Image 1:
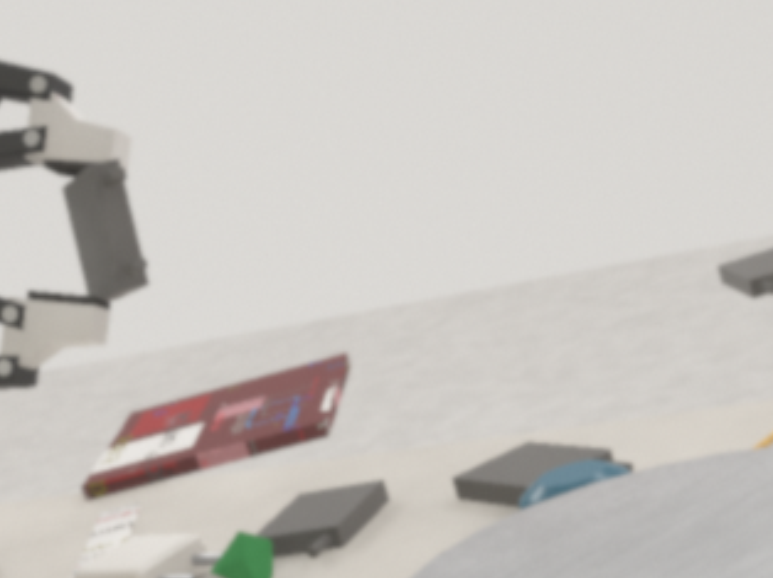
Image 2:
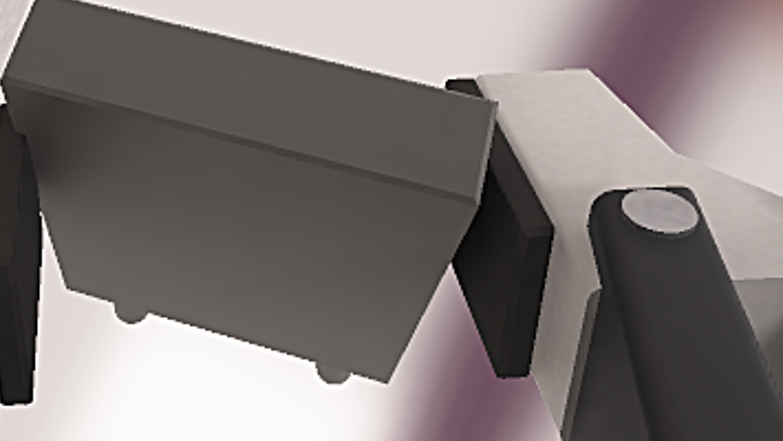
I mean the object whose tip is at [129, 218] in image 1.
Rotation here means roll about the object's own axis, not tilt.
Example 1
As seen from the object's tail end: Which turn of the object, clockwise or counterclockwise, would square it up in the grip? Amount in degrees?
Counterclockwise, 21°
